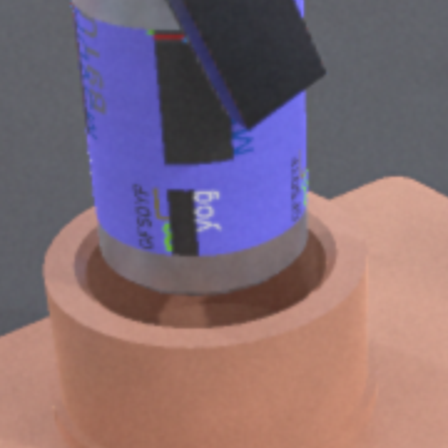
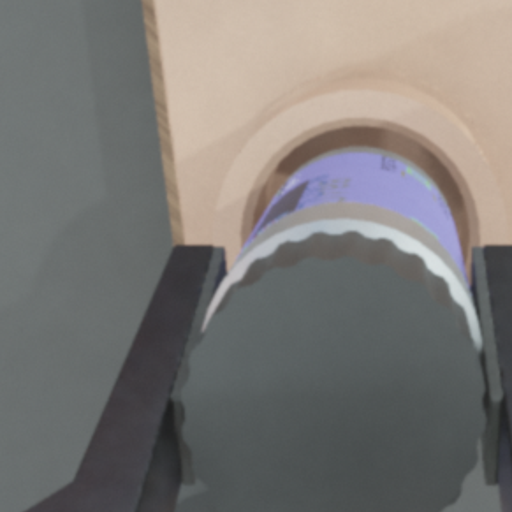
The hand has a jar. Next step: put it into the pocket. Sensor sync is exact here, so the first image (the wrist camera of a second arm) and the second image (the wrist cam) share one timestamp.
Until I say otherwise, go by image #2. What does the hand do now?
It's lined up and straight, so slide it straight in.
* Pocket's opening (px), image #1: (205, 253)
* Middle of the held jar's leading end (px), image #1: (204, 245)
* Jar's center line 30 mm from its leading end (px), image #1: (194, 98)
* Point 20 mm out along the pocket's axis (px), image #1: (198, 159)
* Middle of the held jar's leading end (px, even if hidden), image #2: (359, 239)
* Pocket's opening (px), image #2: (360, 237)
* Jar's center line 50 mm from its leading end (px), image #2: (345, 331)
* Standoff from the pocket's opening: 2.0 mm
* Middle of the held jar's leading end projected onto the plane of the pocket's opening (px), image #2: (360, 237)
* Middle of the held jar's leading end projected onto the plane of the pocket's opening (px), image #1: (205, 253)
